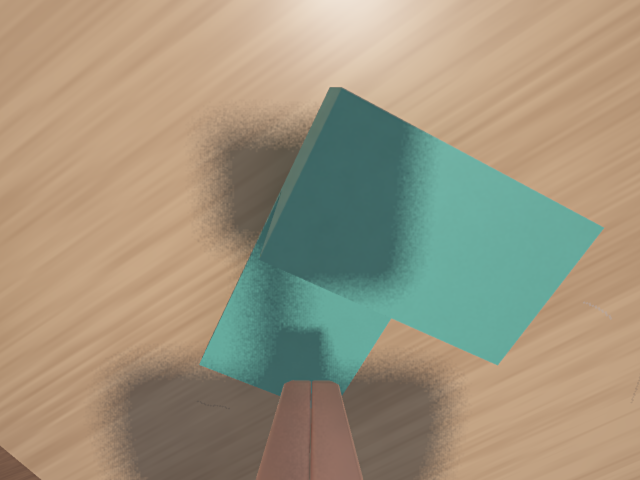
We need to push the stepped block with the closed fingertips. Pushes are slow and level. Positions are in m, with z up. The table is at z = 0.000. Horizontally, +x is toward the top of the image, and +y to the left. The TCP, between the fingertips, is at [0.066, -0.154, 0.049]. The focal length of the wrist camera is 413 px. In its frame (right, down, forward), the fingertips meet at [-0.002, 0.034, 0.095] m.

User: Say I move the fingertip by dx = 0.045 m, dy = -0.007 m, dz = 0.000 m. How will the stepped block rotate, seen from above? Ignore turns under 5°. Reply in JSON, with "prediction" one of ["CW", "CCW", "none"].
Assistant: {"prediction": "CW"}

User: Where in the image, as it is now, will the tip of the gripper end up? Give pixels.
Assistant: [348, 195]

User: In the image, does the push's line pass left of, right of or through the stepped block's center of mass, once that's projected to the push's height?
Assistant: Left of it

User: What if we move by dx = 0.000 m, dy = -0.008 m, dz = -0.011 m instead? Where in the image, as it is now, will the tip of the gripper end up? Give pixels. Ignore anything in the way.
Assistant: [341, 357]
